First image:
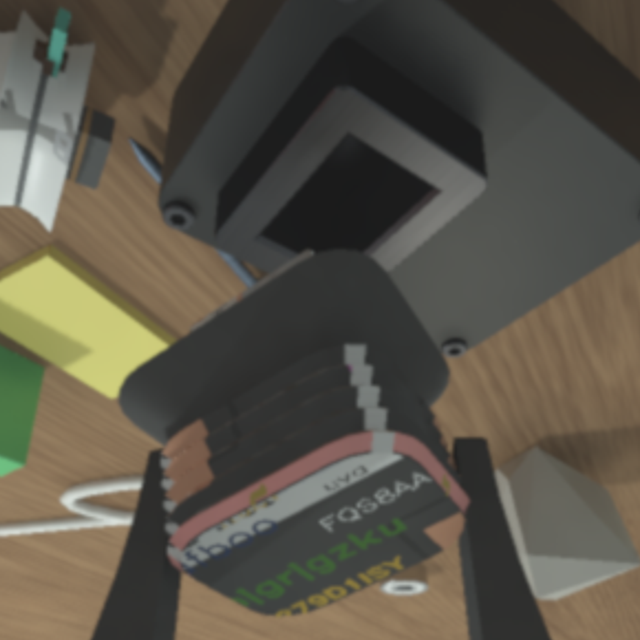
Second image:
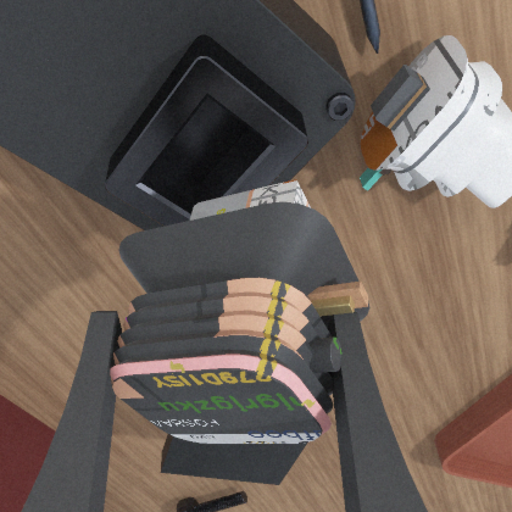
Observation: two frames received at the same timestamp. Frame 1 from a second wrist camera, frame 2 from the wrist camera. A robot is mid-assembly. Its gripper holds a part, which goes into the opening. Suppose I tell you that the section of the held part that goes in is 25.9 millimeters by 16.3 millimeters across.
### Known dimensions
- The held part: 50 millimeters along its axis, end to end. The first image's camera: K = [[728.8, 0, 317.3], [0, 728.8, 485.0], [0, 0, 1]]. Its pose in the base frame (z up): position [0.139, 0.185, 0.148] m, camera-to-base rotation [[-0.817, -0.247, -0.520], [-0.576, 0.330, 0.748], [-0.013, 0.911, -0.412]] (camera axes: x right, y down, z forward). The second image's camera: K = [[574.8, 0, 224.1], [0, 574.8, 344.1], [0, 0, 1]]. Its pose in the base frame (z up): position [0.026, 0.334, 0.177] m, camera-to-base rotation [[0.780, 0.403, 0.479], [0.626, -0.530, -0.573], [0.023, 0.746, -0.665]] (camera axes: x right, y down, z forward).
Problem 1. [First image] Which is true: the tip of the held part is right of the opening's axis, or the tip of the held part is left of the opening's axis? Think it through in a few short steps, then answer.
Tip at x=273, y=315, opening at x=344, y=216
Gap along the axis ≈ 22.4 mm
Pushed straight in, it lands at x=277, y=221
Its miss has a component of 66.3 px left
Scale that way ≈ 5.17 px/mm
Offset = 66.3 / 5.17 = 12.8 mm
So: Left
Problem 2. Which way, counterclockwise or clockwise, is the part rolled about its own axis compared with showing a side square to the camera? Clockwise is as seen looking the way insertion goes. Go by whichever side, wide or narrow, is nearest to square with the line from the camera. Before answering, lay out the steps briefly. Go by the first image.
Across its tip, its midline runs from x=219, y=349 to x=330, y=279
Square to the camera, that would run from x=207, y=330 to x=338, y=300
So it's rolled about 24° counterclockwise
So: Counterclockwise
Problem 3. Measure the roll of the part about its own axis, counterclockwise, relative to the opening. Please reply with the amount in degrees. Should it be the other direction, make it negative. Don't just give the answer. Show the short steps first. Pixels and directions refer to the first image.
Across its tip, its midline runs from x=219, y=349 to x=330, y=279
Matched to the opening, that would run from x=240, y=361 to x=309, y=263
So it's rolled about 25° clockwise
So: -25
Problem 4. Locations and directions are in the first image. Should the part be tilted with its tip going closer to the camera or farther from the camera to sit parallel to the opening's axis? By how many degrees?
Closer, 13°
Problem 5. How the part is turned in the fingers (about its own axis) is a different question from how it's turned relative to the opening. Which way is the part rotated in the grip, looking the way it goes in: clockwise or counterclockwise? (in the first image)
counterclockwise
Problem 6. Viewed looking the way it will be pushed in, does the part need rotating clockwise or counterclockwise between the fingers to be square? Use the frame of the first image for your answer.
clockwise
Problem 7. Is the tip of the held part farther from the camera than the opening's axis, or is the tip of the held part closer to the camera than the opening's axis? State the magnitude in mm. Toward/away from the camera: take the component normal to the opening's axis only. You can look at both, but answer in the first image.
Farther, 1.7 mm
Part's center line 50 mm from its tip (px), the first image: x=326, y=543
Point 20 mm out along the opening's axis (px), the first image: x=344, y=300
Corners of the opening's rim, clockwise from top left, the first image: x=349, y=138, x=435, y=191, x=339, y=278, x=260, y=239
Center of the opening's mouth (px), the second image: x=203, y=166
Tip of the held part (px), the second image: x=259, y=215
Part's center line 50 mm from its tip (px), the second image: x=216, y=410
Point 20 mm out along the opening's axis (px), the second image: x=203, y=211
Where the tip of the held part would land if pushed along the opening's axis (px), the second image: x=253, y=163
